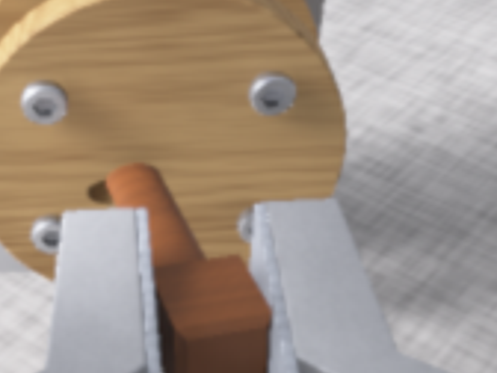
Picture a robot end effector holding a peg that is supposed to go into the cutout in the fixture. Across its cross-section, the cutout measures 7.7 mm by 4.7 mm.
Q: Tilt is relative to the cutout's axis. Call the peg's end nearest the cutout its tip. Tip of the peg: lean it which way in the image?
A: Right

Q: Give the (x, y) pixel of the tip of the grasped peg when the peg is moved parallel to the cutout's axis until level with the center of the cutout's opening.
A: (130, 160)

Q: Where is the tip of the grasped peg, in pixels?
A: (133, 178)

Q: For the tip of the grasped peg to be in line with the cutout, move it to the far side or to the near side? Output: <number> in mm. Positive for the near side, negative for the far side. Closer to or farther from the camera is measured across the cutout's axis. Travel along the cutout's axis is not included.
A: -5

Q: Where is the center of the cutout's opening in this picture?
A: (114, 192)

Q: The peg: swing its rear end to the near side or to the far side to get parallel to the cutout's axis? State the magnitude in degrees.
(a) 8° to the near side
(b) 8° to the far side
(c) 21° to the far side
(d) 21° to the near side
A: b

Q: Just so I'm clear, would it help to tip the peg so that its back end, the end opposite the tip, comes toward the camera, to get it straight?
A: No

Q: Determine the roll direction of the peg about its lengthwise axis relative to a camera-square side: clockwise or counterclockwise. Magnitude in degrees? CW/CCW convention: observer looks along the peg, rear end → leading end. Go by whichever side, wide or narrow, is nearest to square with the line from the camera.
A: Clockwise, 21°

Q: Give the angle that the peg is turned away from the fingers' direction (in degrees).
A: 16°

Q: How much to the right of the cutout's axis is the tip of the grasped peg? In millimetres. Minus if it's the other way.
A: +3

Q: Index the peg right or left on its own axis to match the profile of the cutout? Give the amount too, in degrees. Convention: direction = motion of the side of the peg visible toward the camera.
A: Right, 1°
